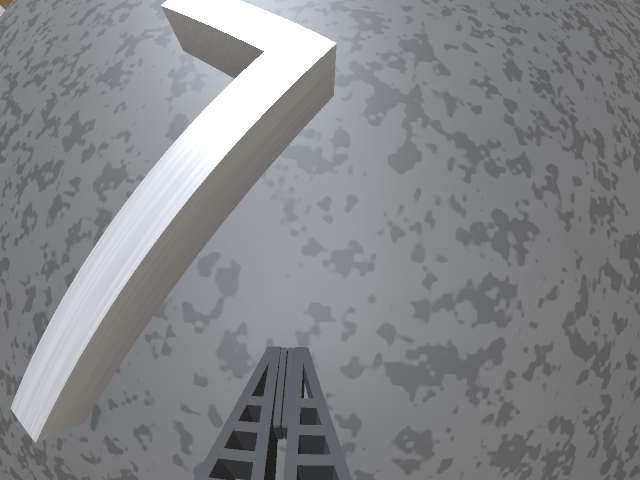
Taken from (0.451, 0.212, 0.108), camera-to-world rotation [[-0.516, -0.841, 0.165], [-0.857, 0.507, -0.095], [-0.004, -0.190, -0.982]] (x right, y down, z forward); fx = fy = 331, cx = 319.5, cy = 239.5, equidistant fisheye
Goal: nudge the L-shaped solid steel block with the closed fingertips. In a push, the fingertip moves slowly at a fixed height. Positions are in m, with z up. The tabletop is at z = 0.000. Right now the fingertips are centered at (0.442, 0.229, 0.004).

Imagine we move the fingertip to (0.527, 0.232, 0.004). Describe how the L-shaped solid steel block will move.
It slides along with almost no turn.
